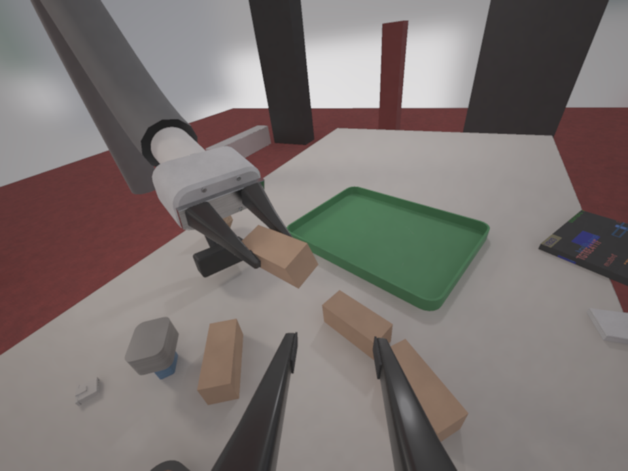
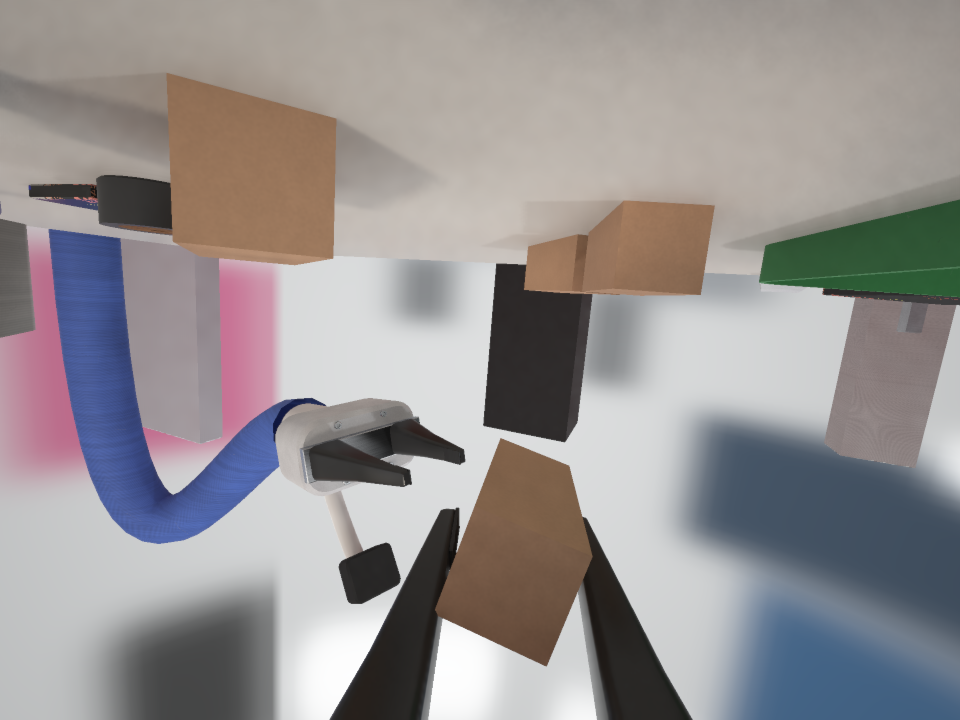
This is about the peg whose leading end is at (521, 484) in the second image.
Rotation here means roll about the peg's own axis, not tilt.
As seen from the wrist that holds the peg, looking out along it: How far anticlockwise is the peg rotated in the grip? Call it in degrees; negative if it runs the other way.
-19
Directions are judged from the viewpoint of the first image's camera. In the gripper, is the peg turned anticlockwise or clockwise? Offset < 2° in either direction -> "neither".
Anticlockwise
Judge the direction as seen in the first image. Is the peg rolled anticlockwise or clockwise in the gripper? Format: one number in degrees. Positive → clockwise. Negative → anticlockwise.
-19
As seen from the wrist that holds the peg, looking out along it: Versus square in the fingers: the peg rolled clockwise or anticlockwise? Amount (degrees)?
Clockwise, 19°
